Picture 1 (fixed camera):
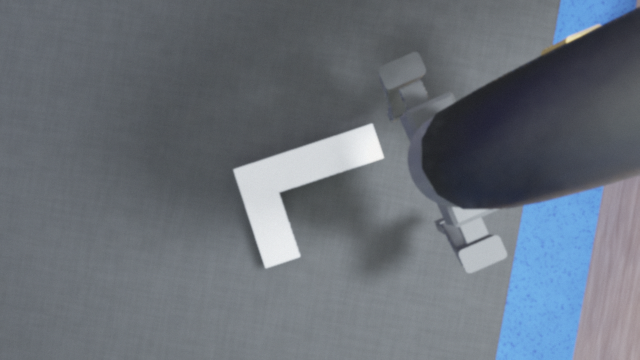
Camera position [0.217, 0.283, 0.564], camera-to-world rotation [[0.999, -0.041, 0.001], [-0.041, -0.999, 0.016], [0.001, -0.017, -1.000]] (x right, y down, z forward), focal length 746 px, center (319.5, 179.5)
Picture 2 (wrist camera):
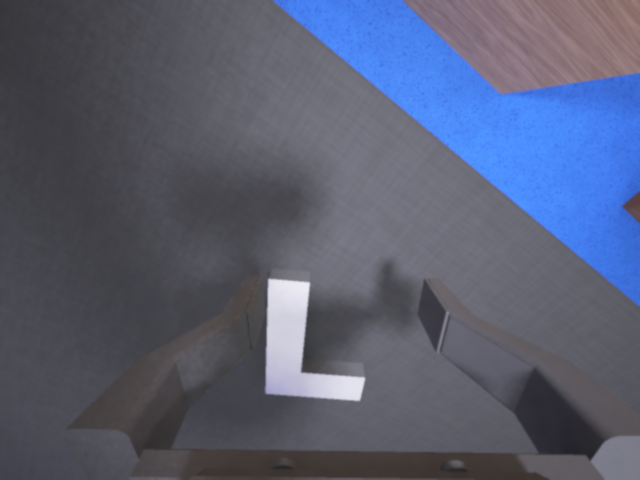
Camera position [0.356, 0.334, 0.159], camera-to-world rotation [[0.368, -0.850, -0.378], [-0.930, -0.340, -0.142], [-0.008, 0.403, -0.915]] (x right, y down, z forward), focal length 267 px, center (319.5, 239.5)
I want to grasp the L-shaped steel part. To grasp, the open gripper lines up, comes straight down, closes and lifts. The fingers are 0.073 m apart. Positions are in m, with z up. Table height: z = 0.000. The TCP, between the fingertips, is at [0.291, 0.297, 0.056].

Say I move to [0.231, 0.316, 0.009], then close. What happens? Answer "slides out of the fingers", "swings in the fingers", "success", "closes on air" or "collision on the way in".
success

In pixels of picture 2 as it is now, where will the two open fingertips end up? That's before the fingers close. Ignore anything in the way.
[228, 312] and [332, 313]
